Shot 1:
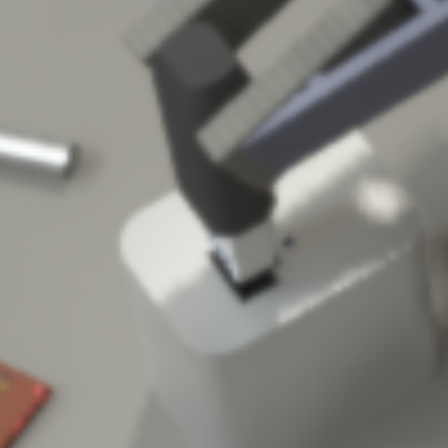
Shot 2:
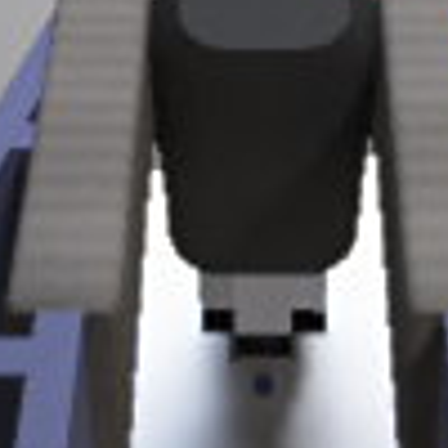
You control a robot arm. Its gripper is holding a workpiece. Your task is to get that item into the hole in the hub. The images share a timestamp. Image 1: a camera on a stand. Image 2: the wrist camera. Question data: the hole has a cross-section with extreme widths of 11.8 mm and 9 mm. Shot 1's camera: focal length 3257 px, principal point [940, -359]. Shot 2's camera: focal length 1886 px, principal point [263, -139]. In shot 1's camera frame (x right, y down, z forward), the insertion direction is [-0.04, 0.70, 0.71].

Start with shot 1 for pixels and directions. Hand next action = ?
It's lined up and straight, so push it straight in.
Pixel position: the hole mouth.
[243, 268]
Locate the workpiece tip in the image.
[239, 249]
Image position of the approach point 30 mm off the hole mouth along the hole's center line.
[221, 160]
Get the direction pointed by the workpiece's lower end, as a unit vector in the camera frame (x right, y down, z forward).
[-0.03, 0.70, 0.71]
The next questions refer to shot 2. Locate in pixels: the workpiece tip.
[262, 276]
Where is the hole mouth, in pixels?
[263, 297]
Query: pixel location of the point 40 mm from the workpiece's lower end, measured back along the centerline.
[263, 72]
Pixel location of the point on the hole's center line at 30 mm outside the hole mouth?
[263, 164]
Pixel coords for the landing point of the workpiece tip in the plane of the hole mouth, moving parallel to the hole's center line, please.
[262, 298]
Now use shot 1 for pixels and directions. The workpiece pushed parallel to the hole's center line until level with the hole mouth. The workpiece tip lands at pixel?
[243, 268]
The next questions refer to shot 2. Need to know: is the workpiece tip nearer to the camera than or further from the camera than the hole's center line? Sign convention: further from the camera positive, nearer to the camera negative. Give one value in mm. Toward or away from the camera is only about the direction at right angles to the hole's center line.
-0.1
